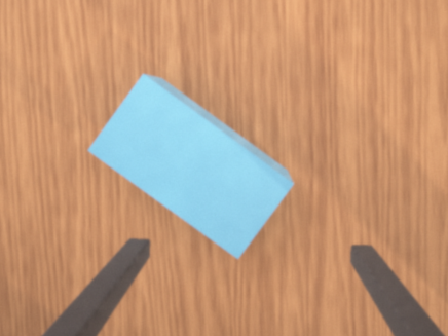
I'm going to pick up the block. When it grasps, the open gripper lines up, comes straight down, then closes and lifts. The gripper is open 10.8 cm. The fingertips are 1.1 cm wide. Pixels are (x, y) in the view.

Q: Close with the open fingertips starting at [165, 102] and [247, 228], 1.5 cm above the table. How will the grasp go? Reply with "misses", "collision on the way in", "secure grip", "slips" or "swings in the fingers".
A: collision on the way in
